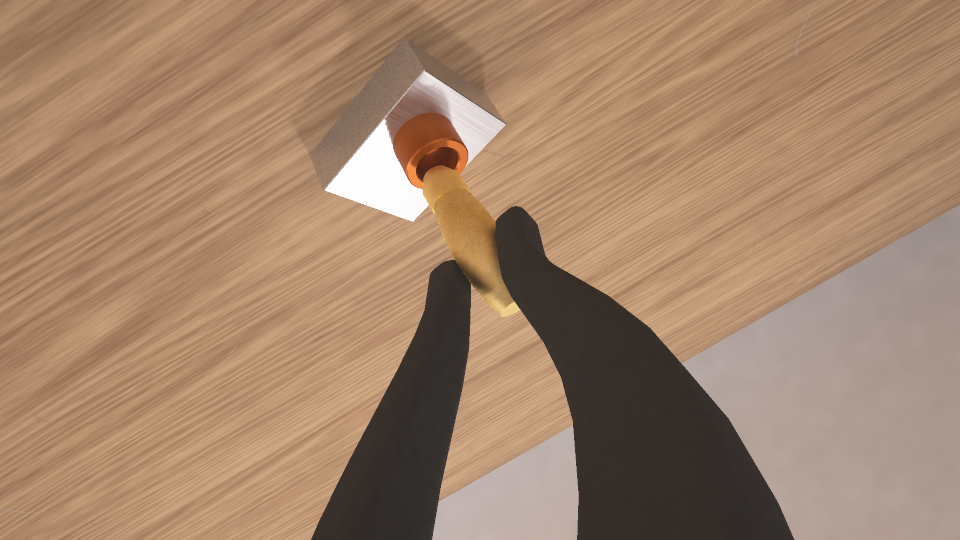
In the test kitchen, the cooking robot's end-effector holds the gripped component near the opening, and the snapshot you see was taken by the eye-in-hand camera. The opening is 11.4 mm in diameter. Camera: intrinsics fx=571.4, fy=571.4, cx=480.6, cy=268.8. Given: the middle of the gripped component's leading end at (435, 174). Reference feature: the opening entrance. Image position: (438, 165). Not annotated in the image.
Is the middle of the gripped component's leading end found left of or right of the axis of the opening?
left
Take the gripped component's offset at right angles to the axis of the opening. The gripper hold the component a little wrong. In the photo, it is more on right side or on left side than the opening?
Left side
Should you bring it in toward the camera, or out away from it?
Out away from it
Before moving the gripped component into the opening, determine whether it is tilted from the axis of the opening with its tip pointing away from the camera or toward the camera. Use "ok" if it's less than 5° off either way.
toward
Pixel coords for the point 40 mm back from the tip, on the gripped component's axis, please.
(514, 304)
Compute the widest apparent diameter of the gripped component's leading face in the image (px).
26 px
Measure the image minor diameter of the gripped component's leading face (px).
14 px
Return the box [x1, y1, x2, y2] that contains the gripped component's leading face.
[423, 165, 446, 183]
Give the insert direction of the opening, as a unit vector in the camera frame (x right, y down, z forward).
[-0.41, -0.76, 0.51]
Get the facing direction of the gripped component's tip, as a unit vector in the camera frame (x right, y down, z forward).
[-0.48, -0.80, 0.38]
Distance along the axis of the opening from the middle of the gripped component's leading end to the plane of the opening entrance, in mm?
2.8 mm
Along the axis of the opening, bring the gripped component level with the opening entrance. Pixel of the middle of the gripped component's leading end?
(431, 166)
